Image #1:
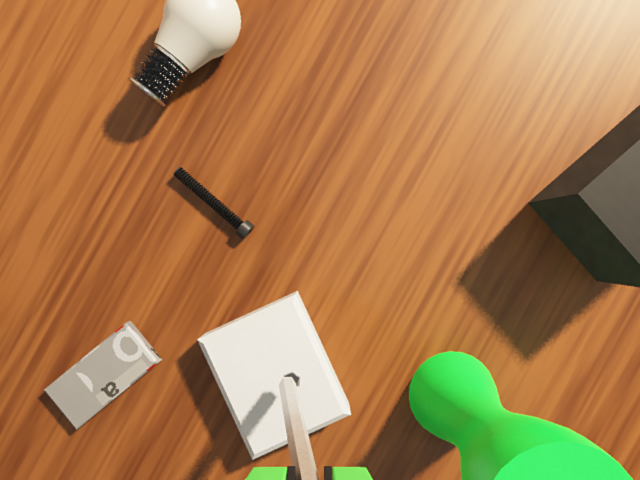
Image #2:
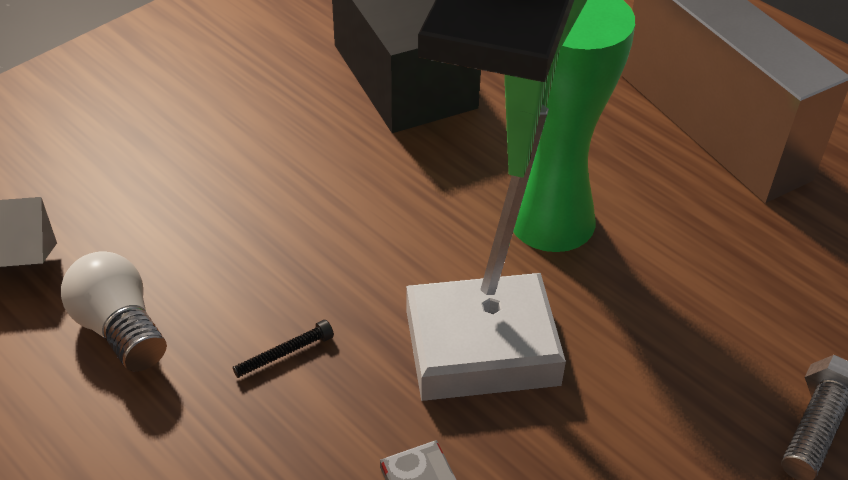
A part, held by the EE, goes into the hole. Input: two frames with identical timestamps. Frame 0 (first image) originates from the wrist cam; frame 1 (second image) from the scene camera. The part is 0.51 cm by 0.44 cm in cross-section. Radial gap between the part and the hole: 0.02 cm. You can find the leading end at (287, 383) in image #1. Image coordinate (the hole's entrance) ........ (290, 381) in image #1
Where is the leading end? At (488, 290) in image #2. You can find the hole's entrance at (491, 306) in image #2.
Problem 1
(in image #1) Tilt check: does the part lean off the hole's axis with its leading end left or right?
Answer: left

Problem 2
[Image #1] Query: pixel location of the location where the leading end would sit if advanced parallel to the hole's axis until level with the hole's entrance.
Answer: (288, 377)

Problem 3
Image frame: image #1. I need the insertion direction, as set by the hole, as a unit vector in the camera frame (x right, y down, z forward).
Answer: [0.00, 0.00, 1.00]

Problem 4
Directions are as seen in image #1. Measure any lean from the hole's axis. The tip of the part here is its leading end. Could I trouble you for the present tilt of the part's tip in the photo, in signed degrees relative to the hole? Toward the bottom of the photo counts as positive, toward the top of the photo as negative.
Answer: -7°

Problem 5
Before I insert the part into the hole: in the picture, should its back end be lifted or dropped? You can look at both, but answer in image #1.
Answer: Lifted

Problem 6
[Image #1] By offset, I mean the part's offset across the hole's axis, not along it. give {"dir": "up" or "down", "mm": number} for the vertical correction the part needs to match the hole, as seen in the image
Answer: {"dir": "down", "mm": 1.4}

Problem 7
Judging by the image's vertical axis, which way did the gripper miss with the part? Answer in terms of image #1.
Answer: Up

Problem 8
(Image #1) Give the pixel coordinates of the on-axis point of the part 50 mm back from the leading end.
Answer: (305, 475)

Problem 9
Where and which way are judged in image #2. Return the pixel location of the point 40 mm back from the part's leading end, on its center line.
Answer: (518, 184)

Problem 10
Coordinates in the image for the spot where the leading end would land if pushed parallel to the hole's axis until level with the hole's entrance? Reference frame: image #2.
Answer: (486, 306)

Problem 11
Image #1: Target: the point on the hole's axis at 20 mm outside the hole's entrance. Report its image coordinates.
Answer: (286, 400)
